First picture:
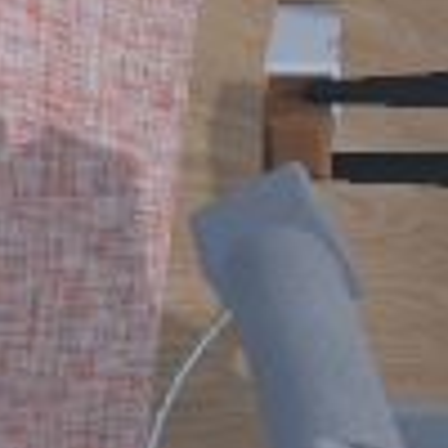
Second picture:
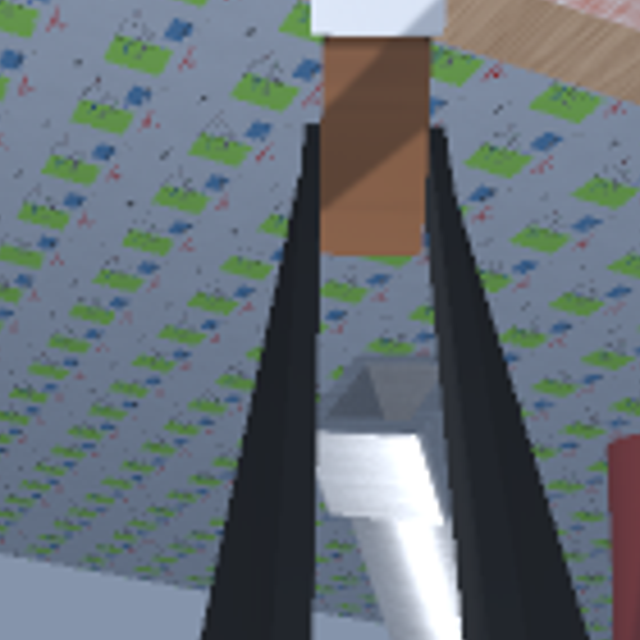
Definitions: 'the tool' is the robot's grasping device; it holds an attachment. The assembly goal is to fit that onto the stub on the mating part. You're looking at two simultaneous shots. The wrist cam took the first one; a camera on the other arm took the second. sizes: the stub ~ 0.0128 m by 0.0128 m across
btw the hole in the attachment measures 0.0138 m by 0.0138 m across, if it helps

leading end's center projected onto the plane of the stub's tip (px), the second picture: (392,219)
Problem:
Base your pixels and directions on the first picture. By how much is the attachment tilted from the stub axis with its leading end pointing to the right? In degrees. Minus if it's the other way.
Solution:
-16
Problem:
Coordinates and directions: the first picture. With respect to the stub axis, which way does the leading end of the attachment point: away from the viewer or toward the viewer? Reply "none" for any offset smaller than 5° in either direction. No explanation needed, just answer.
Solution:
toward
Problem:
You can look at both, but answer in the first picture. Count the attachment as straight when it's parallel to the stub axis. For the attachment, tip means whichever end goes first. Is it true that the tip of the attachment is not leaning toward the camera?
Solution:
No
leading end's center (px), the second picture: (387,390)
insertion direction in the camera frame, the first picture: [0.04, -0.50, 0.87]
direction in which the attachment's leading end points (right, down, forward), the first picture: [-0.20, -0.72, 0.67]
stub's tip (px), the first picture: (296,152)
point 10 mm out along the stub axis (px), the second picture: (368,295)
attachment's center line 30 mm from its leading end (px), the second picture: (443,565)
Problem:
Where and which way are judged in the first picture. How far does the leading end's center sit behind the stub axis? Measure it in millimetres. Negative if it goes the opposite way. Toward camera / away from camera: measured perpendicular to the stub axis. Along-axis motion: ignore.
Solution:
3.6
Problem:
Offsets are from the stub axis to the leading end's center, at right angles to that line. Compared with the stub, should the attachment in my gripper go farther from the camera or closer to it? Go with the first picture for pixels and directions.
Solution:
It should go closer to the camera.
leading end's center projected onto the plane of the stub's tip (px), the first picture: (277,168)
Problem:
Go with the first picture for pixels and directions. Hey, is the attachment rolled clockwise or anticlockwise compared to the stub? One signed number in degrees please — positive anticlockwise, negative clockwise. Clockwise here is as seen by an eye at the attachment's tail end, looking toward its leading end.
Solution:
26
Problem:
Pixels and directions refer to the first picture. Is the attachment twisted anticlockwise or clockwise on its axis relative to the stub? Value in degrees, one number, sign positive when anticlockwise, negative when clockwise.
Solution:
26
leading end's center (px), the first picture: (268,228)
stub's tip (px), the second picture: (370,235)
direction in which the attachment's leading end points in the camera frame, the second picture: [-0.29, -0.93, -0.21]
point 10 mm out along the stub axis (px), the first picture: (294,170)
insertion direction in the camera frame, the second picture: [-0.01, -0.89, -0.46]
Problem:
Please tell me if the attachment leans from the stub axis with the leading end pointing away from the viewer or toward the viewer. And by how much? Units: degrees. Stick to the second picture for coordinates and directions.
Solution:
away, 13°
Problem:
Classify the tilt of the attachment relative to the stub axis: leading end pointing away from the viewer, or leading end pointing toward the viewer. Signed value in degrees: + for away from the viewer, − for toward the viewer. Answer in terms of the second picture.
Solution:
13
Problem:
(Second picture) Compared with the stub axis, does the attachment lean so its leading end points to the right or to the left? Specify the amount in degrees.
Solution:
left, 18°
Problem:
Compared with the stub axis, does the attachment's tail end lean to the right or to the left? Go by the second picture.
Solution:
right
